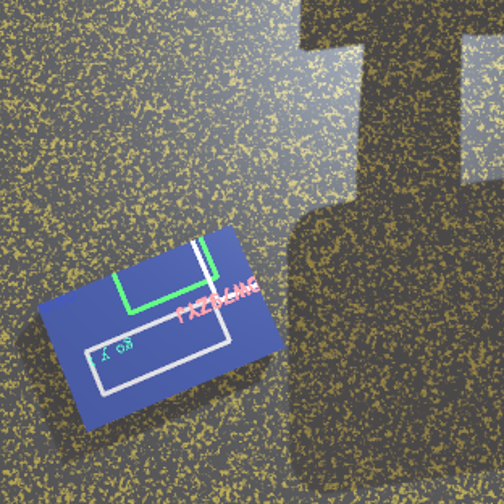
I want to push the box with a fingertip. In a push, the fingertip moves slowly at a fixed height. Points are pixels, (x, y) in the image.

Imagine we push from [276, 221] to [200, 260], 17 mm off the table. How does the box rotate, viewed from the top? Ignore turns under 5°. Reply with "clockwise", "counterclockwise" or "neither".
counterclockwise
